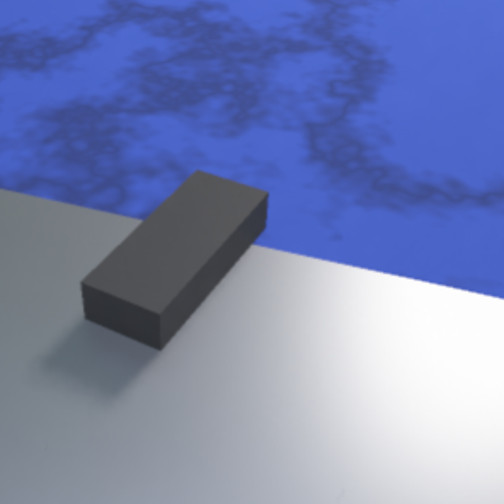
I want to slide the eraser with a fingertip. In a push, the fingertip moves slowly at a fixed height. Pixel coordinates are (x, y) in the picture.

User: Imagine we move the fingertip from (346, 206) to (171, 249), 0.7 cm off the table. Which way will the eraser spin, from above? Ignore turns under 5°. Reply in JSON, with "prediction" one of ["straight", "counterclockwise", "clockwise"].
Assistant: {"prediction": "counterclockwise"}
